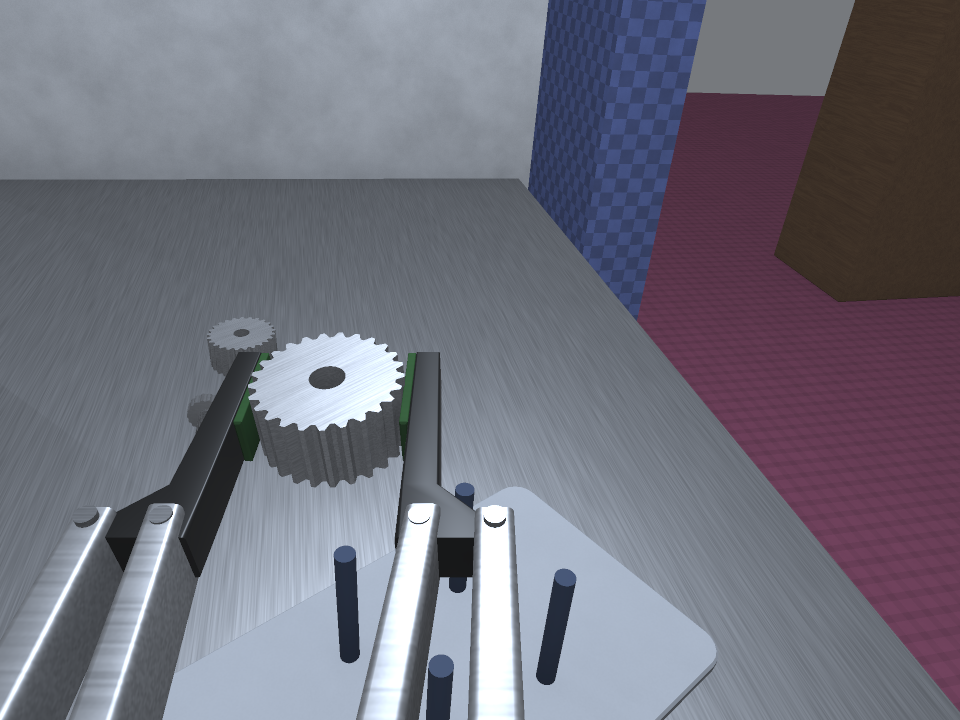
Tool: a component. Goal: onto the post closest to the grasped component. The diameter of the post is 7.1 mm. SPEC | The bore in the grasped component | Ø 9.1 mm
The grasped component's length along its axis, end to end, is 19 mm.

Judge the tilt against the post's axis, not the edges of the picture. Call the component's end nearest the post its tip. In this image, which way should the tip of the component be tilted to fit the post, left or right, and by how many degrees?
Left, 5.0 degrees

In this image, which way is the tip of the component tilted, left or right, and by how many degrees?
Right, 5.0 degrees

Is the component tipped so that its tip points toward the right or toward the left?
Its tip points toward the right.

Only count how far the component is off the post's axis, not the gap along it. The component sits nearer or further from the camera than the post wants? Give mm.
Nearer, 9.3 mm.

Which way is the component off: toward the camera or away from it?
Toward the camera, 9.3 mm.

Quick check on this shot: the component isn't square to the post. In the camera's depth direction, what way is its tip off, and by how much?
Away from the camera, 4.7°

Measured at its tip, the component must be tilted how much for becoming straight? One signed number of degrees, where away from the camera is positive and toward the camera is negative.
-4.7°
